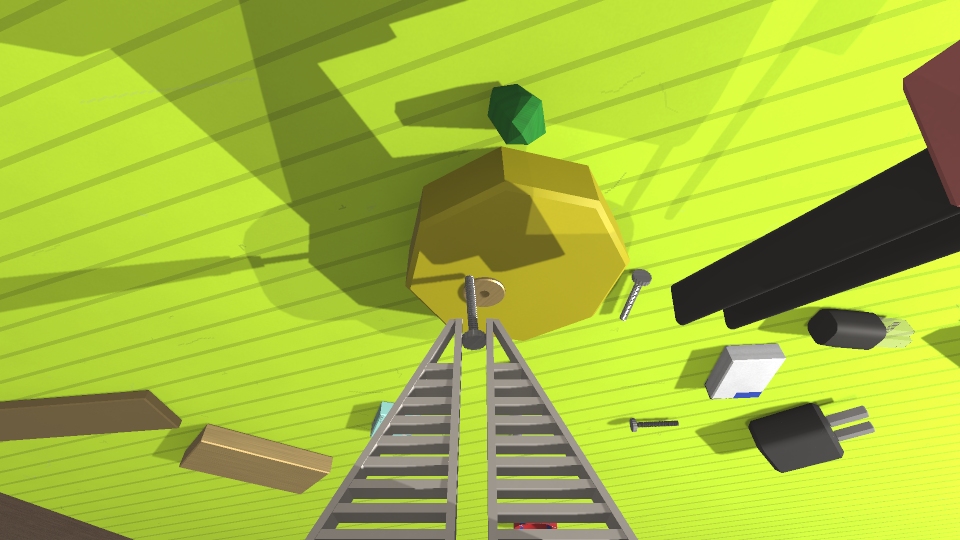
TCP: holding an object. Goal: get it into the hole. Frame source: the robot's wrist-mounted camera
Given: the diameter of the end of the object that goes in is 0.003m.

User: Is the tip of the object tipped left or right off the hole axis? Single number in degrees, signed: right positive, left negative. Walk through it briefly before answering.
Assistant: Tip at [469, 278]
20 mm back along its center line: [473, 327]
If it were straight, that would be at [469, 327]
The difference has a component of 3.3 px right
At about 3.42 px/mm, that's 3.3 / 3.42 = 1.0 mm
Its tail end leans asin(1.0 / 20) = 3° that way, so its tip points left
=> -3
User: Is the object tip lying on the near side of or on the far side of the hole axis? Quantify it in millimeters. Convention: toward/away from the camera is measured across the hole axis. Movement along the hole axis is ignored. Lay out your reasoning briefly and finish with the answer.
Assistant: Tip at [469, 278], hole at [484, 294]
Gap along the axis ≈ 0.2 mm
Pushed straight in, it lands at [469, 277]
Its miss has a component of 17.1 px to the near side
Scale that way ≈ 2.06 px/mm
Offset = 17.1 / 2.06 = 8.3 mm
=> 8.3 mm to the near side
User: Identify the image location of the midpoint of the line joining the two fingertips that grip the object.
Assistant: [474, 324]
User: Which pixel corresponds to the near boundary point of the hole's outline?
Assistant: [484, 290]
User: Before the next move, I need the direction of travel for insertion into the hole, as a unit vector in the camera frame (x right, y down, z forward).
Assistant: [-0.03, -0.71, 0.71]
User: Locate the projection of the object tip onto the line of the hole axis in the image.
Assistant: [484, 294]
